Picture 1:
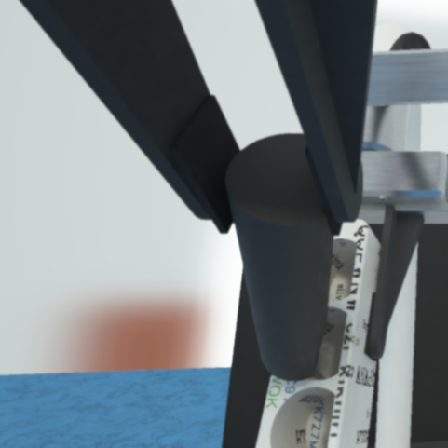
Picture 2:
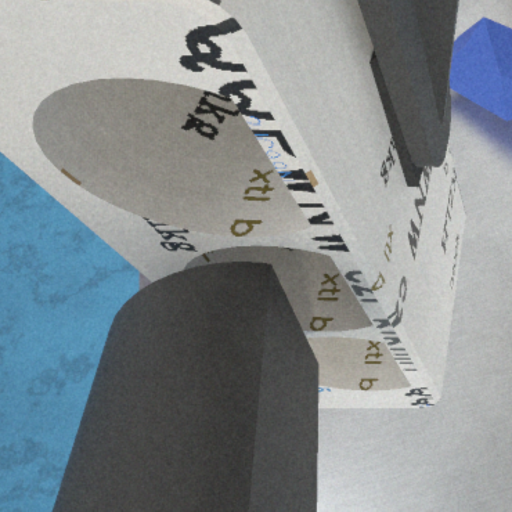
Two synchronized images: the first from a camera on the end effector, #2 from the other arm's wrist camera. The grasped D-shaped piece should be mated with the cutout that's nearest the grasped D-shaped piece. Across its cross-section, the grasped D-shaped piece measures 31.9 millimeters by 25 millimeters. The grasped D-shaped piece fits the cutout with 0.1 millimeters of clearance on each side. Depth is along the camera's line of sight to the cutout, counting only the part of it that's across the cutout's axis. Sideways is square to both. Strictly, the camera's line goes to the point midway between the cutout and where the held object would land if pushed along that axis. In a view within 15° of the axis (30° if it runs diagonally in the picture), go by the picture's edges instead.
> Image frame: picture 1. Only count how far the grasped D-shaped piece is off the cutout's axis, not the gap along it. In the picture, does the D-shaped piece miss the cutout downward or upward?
It misses downward in the picture.
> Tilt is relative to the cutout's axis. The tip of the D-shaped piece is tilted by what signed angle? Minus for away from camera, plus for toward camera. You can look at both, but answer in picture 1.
-12°
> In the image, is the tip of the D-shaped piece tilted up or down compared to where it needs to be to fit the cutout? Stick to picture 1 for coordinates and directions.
down
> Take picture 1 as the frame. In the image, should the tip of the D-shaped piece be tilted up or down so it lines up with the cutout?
up
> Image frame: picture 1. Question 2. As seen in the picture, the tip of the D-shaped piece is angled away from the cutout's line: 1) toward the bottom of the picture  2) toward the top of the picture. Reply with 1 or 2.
1
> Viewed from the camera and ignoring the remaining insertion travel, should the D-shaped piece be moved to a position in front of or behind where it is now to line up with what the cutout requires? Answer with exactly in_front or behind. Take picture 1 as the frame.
in_front
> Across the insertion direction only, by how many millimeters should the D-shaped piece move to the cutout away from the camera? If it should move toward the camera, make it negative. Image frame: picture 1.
-7.1 mm
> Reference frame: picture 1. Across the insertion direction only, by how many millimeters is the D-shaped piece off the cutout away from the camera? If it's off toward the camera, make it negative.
+7.1 mm
